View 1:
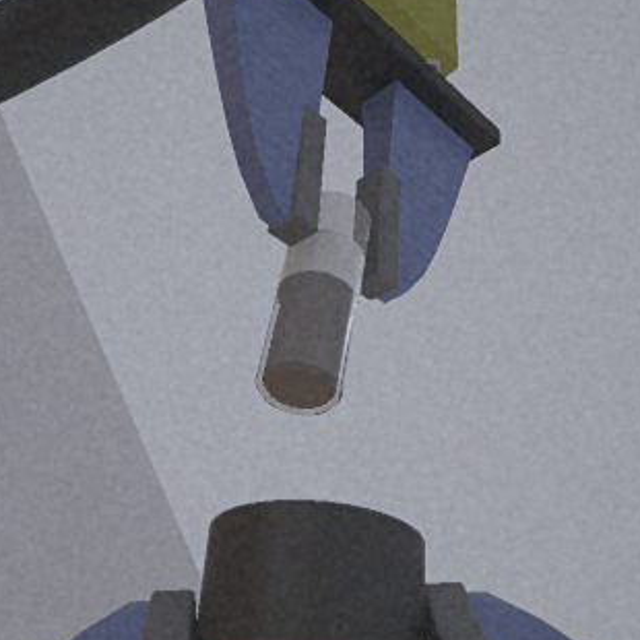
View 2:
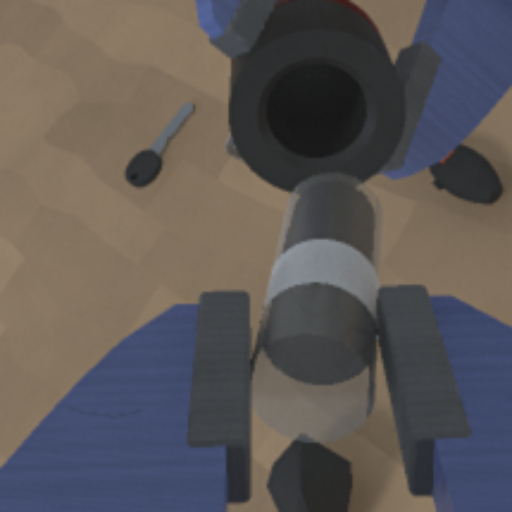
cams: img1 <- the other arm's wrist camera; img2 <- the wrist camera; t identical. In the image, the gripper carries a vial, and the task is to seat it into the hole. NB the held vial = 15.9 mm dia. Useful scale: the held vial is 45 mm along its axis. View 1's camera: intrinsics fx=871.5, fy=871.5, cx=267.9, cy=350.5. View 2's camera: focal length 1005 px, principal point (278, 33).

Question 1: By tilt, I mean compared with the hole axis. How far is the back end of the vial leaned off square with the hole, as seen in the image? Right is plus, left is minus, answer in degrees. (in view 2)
-8.4°
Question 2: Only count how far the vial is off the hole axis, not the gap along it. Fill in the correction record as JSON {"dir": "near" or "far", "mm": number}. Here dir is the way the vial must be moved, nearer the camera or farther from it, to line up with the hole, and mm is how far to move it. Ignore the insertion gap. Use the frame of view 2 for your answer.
{"dir": "near", "mm": 6.3}
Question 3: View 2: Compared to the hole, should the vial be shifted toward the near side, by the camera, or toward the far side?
Toward the near side, 6.3 mm.
